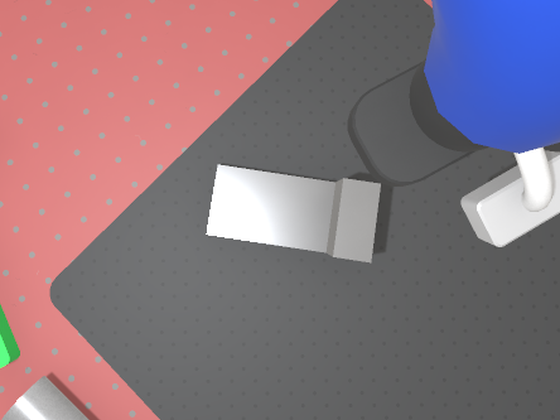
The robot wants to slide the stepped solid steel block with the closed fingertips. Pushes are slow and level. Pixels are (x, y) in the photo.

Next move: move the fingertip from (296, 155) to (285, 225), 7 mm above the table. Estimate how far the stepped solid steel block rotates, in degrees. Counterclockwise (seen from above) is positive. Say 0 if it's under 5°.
43
